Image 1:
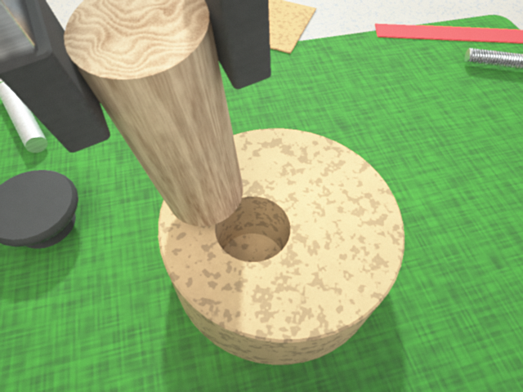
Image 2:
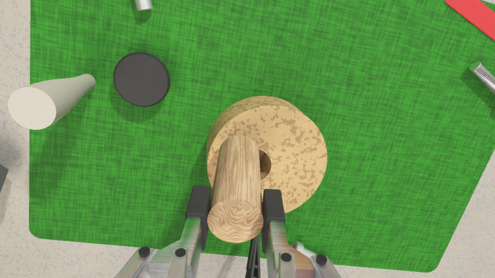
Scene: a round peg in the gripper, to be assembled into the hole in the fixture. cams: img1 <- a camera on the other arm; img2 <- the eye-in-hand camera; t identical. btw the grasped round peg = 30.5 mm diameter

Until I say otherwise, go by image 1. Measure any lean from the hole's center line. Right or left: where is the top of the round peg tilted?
left
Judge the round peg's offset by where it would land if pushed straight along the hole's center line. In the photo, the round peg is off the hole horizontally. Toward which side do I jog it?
The right side
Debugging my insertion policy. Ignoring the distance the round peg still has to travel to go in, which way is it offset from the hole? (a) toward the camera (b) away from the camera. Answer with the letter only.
b
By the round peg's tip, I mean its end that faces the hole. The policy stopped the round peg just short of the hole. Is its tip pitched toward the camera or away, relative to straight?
Its tip is pitched away from the camera.
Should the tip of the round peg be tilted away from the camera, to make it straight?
No
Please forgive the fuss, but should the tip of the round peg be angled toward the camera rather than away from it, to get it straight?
Yes
